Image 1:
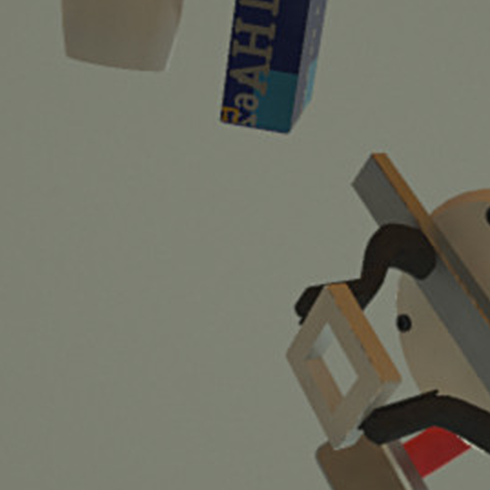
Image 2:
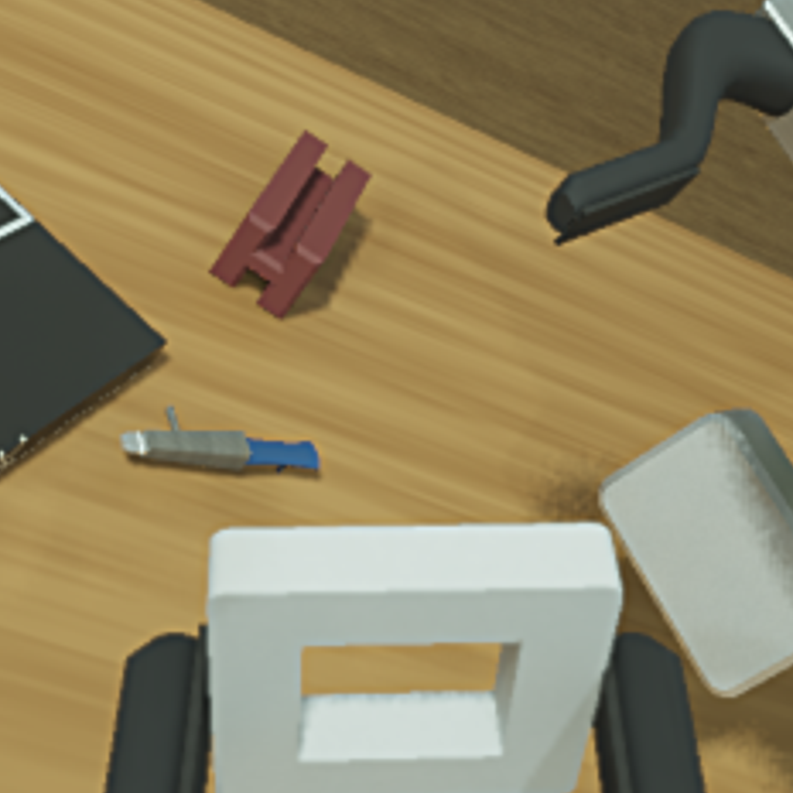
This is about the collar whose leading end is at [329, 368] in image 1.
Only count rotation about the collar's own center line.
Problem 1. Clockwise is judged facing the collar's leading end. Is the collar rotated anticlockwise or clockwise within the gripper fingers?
Anticlockwise
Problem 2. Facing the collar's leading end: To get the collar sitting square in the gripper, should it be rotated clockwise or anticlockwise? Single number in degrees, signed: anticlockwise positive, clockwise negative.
-3
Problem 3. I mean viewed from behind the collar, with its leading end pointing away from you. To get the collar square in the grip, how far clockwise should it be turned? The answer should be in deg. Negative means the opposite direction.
-3
